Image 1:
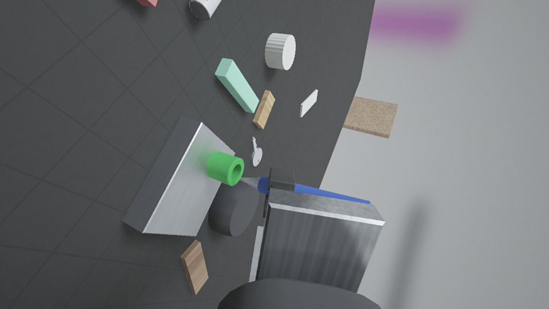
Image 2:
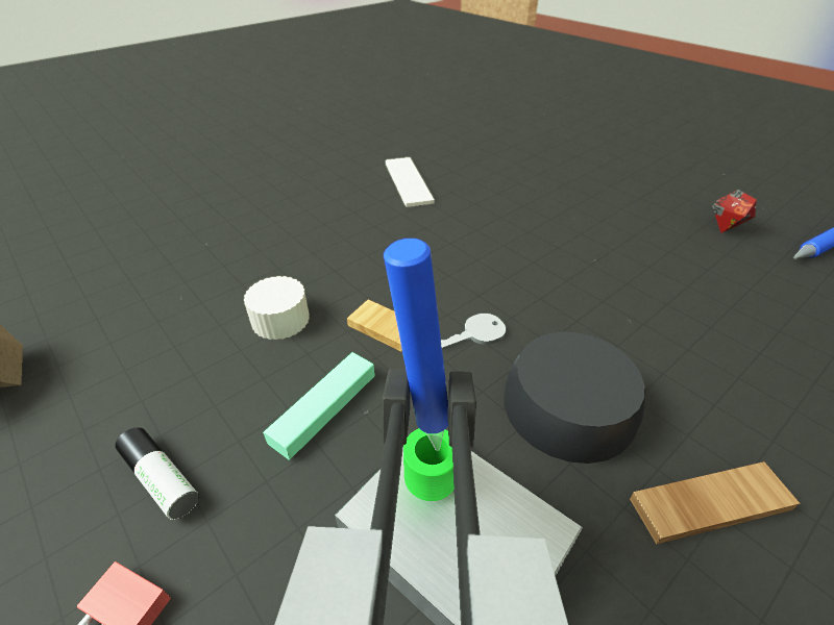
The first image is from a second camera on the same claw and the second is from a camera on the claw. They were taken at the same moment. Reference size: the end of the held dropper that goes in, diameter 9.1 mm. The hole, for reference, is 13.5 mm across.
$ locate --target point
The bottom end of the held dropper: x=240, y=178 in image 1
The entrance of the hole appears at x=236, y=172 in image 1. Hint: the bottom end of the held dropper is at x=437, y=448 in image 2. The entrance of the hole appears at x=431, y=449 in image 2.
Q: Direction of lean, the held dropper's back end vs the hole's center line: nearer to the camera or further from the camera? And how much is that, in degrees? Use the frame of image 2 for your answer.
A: Further, 0.1 degrees
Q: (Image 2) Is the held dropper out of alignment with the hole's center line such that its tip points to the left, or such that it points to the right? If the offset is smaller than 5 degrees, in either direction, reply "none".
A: Right
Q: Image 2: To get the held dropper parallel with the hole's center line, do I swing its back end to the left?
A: No
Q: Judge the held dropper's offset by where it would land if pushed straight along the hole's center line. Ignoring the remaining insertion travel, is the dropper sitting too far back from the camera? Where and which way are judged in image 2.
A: No.
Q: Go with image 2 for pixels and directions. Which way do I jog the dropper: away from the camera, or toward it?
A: away
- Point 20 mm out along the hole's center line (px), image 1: x=258, y=180
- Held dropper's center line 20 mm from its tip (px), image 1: x=263, y=184
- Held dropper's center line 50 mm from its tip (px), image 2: x=423, y=359
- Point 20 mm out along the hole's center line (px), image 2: x=433, y=419
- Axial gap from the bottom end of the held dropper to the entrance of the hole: 5.7 mm
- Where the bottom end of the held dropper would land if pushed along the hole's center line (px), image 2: x=437, y=457
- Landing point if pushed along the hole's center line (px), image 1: x=233, y=176
